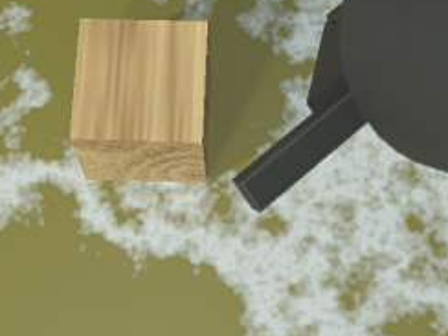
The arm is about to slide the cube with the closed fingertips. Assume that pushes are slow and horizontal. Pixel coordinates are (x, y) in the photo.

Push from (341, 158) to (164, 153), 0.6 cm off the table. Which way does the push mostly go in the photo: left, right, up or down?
left

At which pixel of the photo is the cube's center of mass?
(144, 102)

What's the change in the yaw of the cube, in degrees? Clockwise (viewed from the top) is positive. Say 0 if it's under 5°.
30
